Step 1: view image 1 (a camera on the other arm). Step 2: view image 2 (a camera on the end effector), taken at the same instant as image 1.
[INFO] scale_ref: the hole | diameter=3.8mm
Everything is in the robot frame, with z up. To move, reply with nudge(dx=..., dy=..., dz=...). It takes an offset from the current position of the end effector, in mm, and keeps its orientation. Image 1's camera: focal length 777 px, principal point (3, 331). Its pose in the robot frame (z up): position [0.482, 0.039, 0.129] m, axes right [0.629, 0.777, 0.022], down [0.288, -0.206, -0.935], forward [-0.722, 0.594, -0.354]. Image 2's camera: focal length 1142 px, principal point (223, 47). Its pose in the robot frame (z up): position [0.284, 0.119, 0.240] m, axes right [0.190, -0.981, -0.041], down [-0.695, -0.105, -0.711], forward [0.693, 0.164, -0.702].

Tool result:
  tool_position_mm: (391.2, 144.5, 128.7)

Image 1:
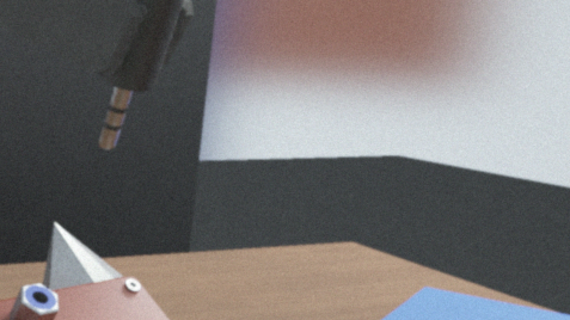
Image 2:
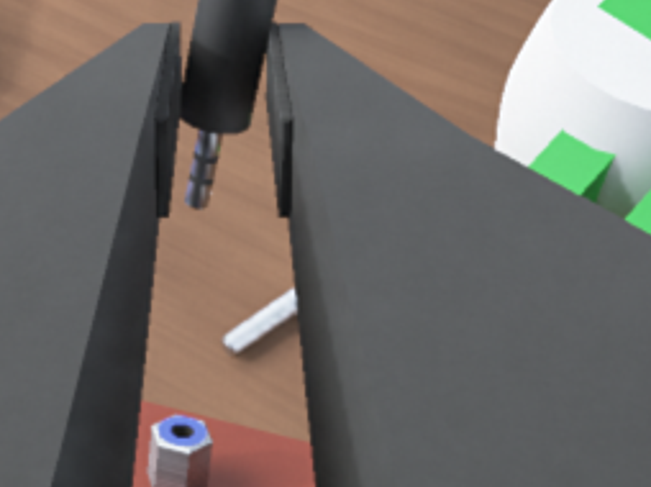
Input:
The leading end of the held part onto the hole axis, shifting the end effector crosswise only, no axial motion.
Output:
nudge(dx=2.0, dy=-1.1, dz=-1.2)
